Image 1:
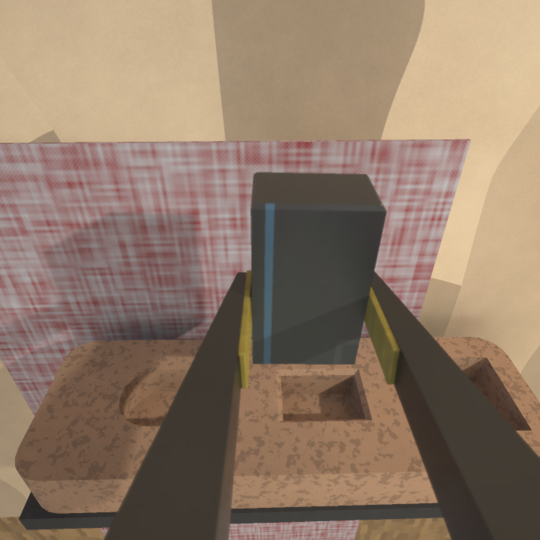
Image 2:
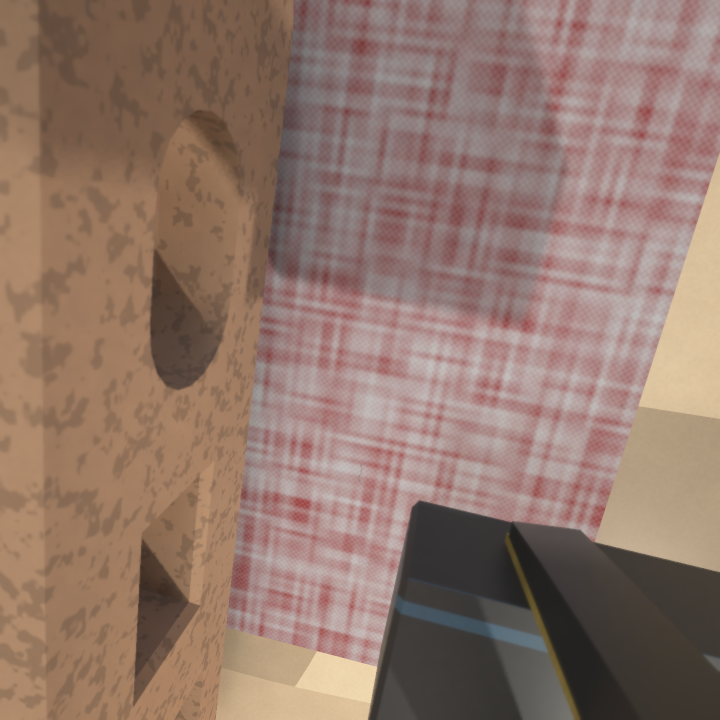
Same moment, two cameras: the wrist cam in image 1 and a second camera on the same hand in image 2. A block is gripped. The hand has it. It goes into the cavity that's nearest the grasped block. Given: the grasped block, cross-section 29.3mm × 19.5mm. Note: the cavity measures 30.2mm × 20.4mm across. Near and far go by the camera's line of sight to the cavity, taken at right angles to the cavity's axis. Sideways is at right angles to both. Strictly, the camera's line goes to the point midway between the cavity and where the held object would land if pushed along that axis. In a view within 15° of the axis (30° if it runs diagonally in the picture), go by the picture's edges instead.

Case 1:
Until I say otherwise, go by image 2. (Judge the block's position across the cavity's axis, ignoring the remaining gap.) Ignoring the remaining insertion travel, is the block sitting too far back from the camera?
No.

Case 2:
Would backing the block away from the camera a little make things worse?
No

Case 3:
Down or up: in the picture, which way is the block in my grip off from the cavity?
up
